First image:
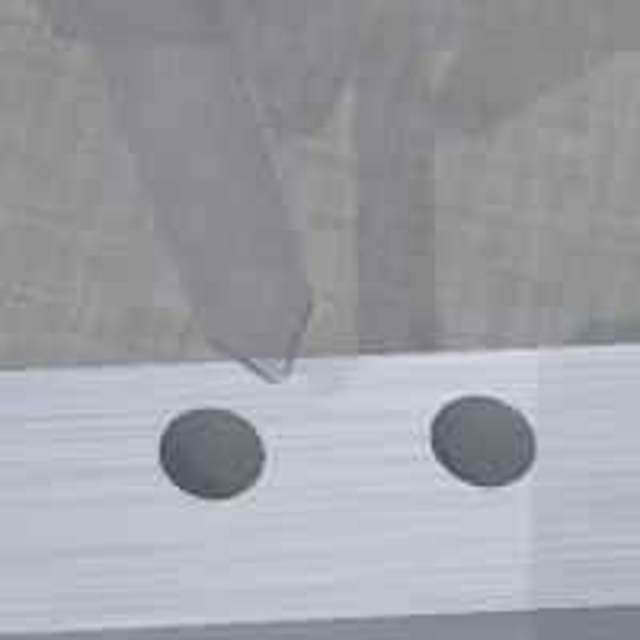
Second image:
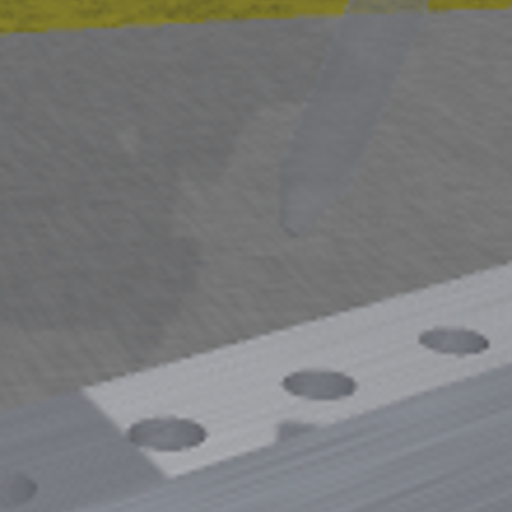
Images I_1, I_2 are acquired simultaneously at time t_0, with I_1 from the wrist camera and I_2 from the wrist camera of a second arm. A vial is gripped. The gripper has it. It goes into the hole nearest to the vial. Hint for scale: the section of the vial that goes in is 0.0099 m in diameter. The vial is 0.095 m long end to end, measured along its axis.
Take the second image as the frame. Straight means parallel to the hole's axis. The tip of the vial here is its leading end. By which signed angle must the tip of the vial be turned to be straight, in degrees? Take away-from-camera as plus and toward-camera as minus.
+6.2°

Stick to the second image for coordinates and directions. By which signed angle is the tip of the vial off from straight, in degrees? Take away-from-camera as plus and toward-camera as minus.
-6.2°

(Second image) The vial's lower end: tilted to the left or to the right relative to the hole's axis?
Left

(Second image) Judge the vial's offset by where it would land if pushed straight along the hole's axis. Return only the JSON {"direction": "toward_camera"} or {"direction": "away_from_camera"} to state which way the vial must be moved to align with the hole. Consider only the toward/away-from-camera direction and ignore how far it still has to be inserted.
{"direction": "toward_camera"}

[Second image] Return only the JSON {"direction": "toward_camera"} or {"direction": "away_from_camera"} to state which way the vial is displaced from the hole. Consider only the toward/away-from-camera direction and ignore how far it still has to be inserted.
{"direction": "away_from_camera"}
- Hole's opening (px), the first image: [211, 453]
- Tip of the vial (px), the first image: [276, 372]
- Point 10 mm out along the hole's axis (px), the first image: [222, 402]
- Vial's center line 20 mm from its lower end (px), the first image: [223, 218]
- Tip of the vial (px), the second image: [290, 233]
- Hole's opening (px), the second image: [319, 384]
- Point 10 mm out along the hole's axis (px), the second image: [323, 319]
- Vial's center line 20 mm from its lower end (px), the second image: [346, 101]
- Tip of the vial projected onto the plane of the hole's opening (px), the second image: [284, 379]
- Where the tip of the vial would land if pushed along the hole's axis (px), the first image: [245, 489]
